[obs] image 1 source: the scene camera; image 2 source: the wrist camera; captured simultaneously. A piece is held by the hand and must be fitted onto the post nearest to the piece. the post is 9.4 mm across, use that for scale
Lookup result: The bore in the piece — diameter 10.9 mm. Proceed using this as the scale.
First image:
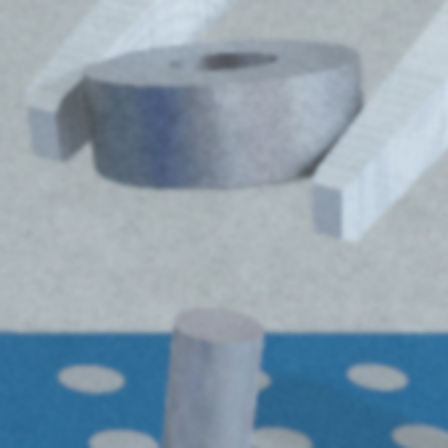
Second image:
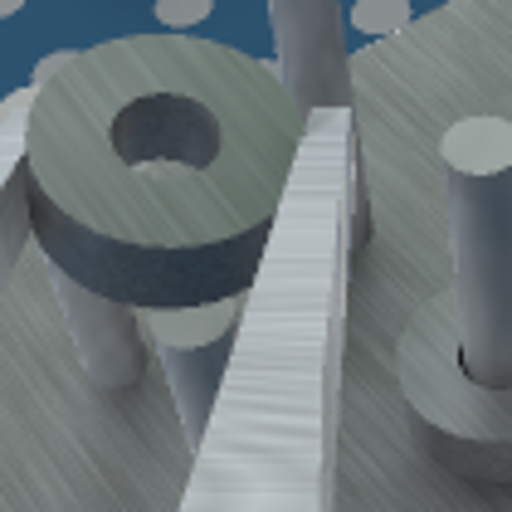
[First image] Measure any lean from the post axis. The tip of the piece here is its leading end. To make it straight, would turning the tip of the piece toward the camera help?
No
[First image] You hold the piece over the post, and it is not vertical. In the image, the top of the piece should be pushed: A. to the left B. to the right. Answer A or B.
B
